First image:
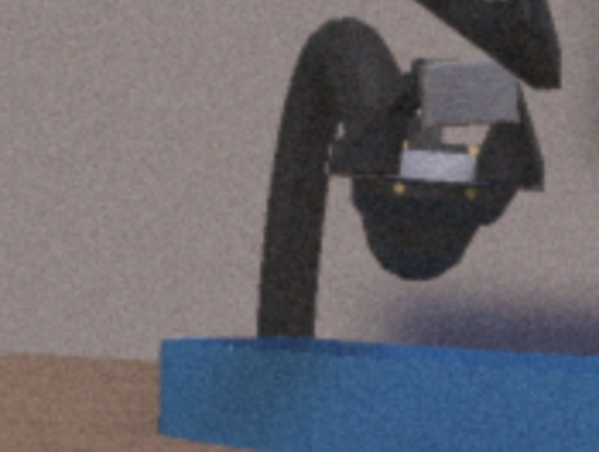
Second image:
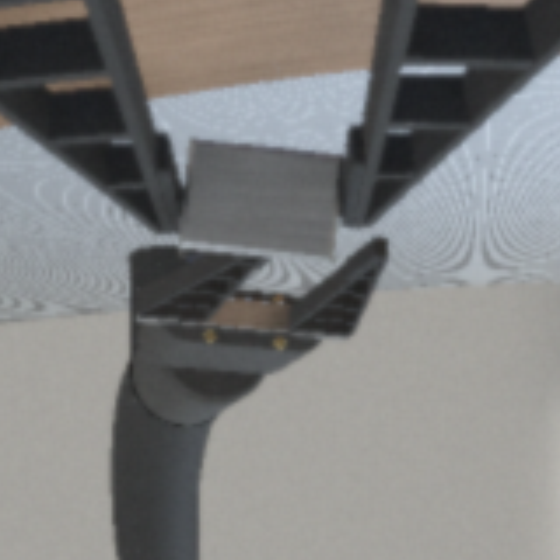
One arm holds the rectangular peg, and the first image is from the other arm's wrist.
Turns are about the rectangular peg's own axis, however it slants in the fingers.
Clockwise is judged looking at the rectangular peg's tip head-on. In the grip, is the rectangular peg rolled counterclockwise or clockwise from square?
Counterclockwise
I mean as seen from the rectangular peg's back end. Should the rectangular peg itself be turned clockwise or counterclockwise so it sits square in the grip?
Counterclockwise
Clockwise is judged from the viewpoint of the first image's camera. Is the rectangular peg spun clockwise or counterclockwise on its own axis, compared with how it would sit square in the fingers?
Counterclockwise
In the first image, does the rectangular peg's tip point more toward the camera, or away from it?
Toward
